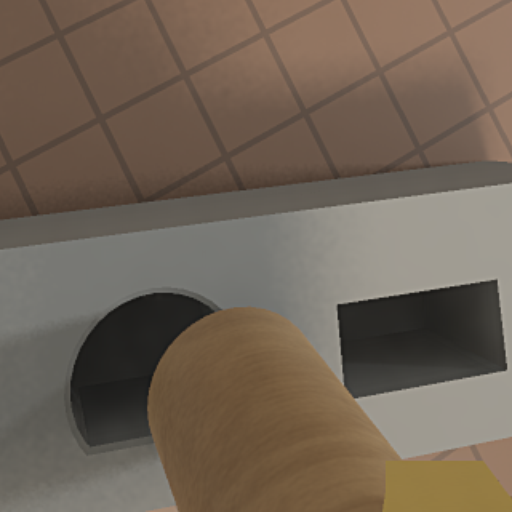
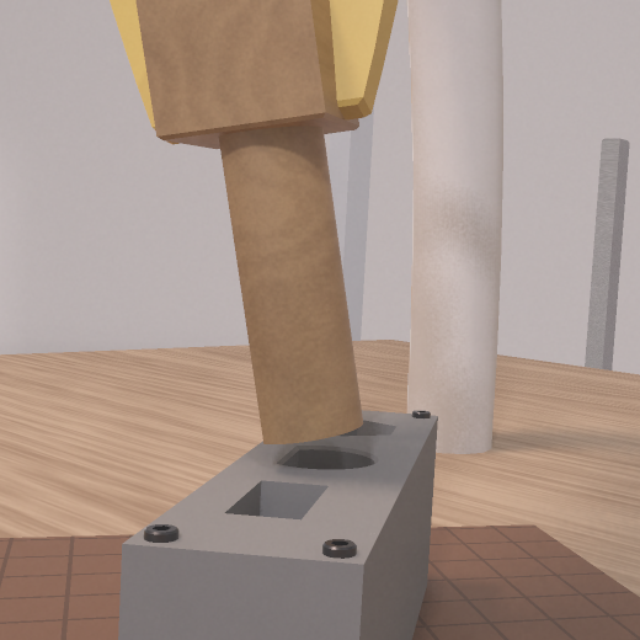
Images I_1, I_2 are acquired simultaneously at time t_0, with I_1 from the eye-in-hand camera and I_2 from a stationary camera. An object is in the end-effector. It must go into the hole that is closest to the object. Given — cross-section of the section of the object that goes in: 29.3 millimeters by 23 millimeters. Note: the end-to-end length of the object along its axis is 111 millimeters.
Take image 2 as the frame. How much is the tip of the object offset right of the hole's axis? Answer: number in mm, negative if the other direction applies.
-3.9
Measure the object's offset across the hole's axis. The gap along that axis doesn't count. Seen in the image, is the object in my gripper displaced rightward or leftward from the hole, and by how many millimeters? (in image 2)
Leftward, 3.9 mm
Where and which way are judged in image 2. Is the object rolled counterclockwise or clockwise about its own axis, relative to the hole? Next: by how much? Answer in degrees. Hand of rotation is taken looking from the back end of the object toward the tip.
Clockwise, 2.3 degrees
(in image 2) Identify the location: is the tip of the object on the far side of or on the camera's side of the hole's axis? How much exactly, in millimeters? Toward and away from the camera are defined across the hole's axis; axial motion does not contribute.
Camera's side, 11.1 mm
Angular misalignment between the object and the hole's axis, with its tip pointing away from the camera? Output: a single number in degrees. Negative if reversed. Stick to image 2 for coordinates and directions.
0.4
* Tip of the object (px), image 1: (235, 394)
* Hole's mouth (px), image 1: (158, 383)
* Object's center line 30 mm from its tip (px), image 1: (284, 484)
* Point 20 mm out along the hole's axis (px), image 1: (173, 412)
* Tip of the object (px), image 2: (307, 430)
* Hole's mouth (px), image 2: (320, 456)
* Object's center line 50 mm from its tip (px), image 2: (280, 239)
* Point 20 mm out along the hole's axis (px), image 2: (324, 384)
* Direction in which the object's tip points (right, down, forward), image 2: [0.13, 0.99, 0.11]
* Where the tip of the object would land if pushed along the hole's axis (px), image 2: (305, 464)
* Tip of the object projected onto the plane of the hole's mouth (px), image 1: (226, 382)
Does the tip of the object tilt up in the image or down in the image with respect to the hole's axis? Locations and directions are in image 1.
Up
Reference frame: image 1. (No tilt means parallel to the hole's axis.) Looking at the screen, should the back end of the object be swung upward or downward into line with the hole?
upward
